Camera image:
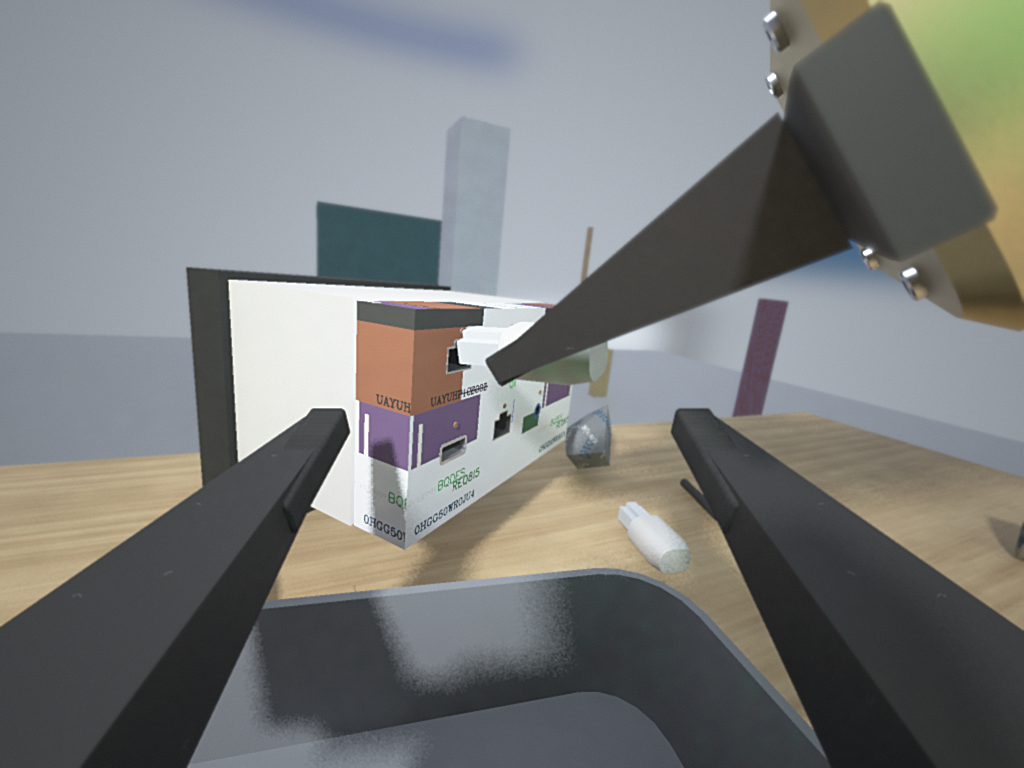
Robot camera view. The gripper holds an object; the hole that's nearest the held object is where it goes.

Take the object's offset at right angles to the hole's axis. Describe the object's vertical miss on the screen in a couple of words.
Too far up

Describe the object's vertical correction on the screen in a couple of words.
Move it down

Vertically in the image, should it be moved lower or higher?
Lower

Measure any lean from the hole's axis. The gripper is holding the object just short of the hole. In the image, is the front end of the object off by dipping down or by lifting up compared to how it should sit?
down

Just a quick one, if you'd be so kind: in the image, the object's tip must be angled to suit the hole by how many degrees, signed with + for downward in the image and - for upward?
-6°

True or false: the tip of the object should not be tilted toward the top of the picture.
False

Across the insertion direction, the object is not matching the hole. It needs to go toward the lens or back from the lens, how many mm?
Back from the lens, 5.2 mm.

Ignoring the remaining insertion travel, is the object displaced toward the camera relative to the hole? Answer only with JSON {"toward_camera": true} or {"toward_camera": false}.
{"toward_camera": true}

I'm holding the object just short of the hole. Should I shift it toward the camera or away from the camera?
I should shift it away from the camera.

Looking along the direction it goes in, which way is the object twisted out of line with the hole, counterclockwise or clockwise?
It's twisted 11° counterclockwise out of line.

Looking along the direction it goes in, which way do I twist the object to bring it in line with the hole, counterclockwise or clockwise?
Twist it 11° clockwise.
